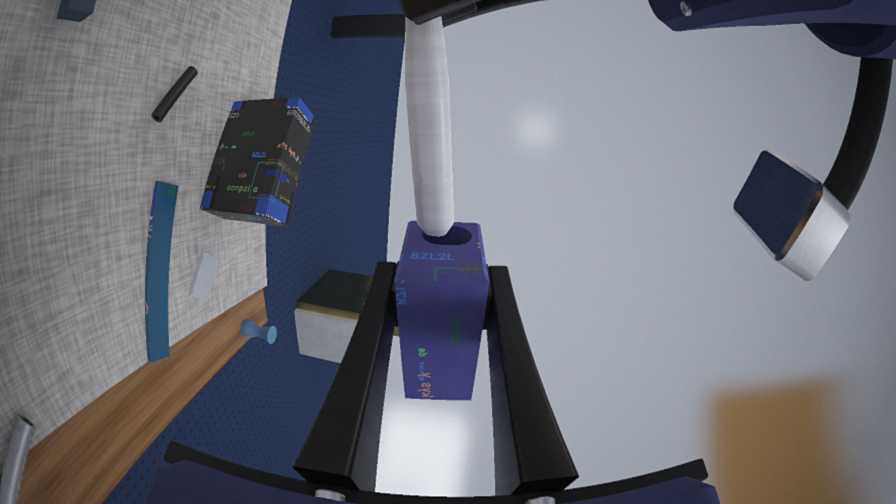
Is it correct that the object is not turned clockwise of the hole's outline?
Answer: No

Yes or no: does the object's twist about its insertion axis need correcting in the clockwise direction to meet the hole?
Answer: No

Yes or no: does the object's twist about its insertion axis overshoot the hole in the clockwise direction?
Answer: Yes

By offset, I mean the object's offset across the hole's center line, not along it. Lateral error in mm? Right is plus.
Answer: -3.7 mm

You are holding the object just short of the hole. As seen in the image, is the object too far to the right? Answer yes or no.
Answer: No

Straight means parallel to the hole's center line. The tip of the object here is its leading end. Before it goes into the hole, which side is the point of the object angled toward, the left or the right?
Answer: It's angled toward the right.
